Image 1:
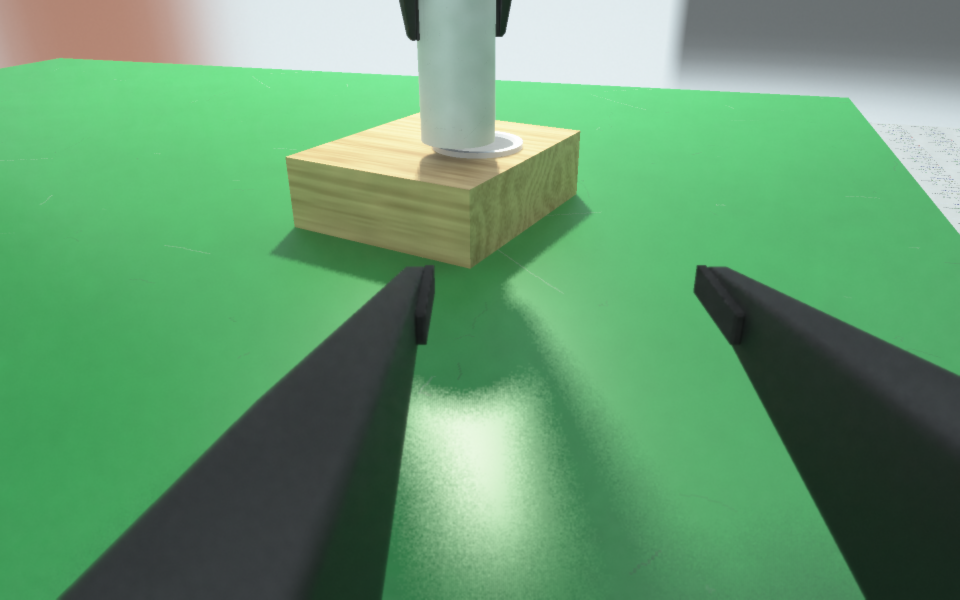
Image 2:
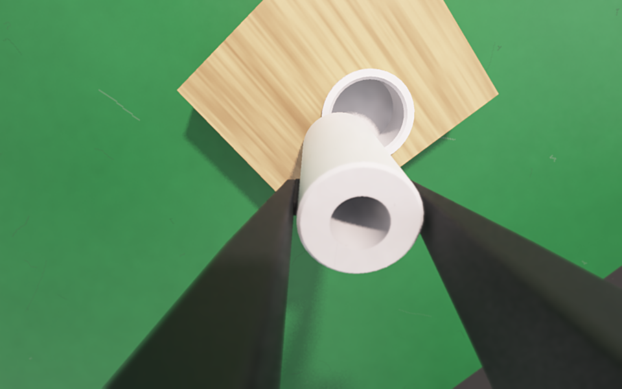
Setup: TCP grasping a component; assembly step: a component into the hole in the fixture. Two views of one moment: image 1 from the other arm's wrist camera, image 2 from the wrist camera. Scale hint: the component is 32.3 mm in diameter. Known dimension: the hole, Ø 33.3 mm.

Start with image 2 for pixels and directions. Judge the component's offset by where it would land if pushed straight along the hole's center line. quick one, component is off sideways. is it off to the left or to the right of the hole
to the left

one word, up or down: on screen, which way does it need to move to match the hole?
up

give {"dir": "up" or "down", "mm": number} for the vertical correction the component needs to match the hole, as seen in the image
{"dir": "up", "mm": 13}
